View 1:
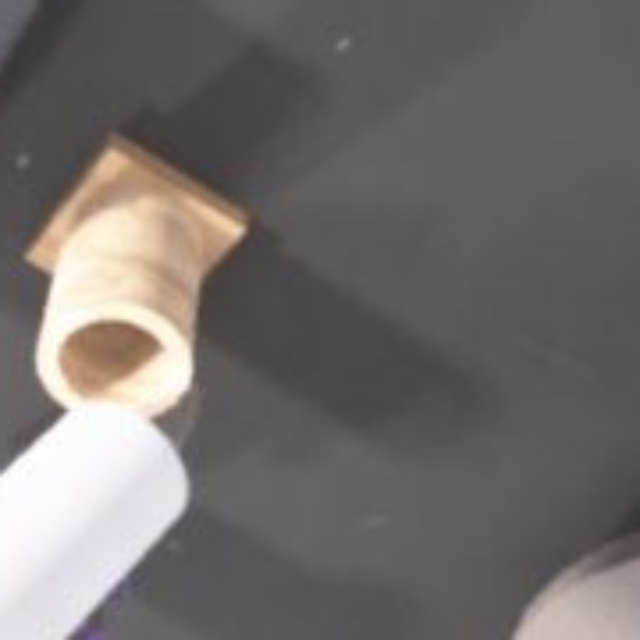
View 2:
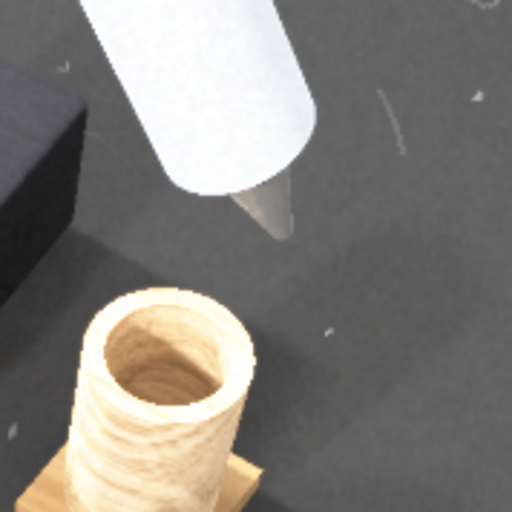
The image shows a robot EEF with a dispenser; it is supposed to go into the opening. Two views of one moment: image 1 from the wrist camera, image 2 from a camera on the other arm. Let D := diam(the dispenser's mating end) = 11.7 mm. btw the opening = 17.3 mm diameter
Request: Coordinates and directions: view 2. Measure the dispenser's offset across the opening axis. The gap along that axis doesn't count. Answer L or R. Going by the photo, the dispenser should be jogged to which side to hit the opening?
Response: L
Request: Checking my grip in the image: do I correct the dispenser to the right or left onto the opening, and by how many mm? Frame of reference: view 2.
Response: Left, 10.6 mm
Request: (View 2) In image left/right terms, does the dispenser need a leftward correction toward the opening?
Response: Yes
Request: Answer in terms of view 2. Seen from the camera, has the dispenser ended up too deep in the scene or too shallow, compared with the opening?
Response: Too deep
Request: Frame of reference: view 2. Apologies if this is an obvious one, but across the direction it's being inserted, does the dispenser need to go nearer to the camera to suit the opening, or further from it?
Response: nearer
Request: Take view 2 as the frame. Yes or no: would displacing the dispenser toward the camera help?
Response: Yes
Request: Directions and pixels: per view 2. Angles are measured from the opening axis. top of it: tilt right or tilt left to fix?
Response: right
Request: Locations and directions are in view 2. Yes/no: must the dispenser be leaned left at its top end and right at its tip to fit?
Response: no
